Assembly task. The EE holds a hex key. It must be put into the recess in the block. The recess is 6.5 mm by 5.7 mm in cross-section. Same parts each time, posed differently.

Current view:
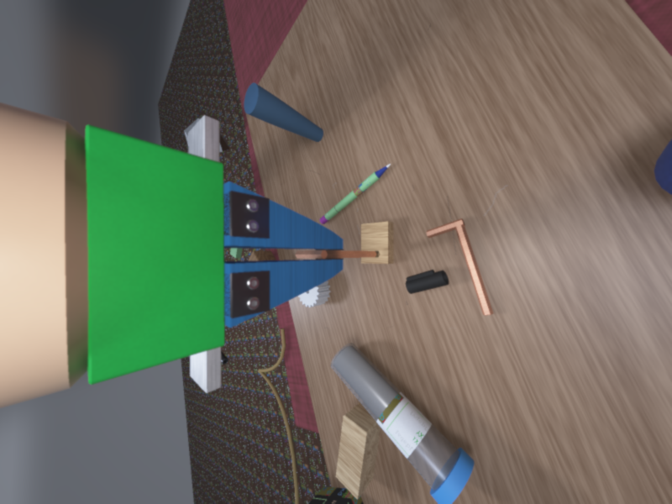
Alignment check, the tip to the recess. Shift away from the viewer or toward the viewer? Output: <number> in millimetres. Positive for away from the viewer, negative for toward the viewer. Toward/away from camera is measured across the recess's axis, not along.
0.0

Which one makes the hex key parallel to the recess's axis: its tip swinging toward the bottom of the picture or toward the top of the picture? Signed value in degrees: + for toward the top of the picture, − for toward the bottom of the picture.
0

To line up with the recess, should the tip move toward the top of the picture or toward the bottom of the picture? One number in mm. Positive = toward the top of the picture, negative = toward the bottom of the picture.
0.0
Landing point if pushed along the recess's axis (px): [376, 254]
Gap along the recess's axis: 4.9 mm

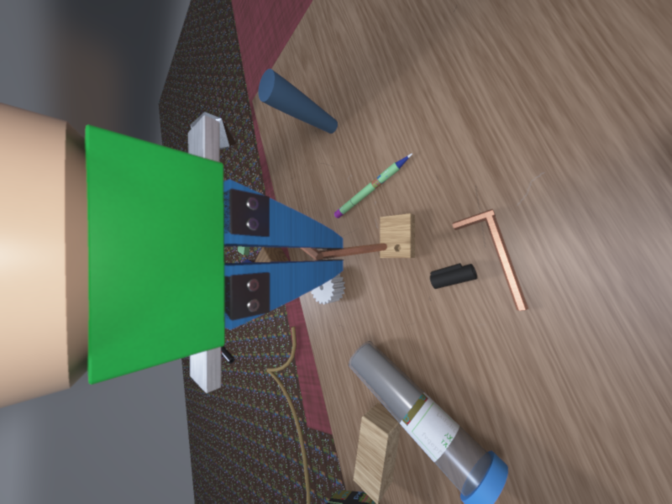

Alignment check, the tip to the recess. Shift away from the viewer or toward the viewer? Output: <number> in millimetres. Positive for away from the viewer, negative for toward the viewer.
-5.6

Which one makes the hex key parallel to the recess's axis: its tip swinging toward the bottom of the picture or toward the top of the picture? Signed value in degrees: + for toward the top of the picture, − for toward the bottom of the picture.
-7

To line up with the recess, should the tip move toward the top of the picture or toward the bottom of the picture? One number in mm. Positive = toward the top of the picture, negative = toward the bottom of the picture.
-0.8
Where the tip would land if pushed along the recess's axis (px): [391, 246]
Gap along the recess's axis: 10.5 mm

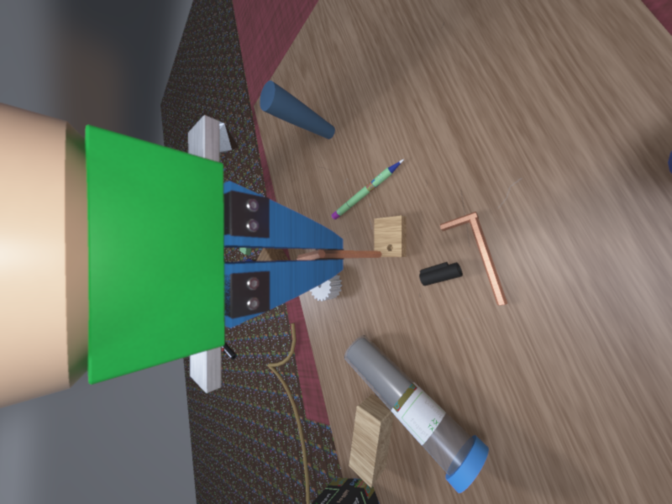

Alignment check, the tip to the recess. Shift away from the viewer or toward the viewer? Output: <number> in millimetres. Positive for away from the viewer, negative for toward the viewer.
-0.6

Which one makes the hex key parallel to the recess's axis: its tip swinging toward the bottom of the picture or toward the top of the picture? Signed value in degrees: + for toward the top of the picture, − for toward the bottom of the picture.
0

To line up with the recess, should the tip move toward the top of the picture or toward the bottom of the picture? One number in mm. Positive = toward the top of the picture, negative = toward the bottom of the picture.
5.7
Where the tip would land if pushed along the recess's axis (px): [389, 254]
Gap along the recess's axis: 16.6 mm

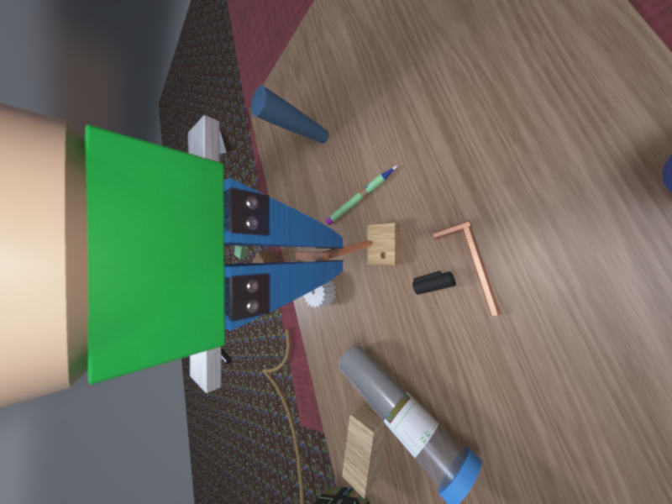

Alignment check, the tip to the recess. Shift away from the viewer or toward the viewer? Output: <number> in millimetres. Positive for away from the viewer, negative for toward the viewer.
-6.8

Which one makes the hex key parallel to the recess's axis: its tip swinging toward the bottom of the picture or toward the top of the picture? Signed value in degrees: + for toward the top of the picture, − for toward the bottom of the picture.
-10

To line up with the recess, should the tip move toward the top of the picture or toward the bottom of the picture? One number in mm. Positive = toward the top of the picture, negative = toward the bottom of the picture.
-10.1
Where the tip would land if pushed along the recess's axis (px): [376, 243]
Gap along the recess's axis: 10.8 mm
